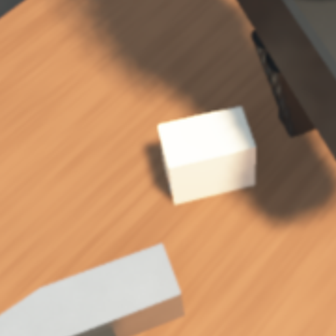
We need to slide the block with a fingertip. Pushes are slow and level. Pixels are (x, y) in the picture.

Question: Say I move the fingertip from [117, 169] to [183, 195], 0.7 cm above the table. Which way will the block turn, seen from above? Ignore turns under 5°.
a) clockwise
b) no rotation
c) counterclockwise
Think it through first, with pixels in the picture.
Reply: In the picture, it goes mostly right.
The center of mass is at [207, 155]. Projected to the push's height, it's at [208, 166].
The push's line passes below the center of mass.
Pushing right, below the center of mass, turns it counterclockwise.
Answer: c
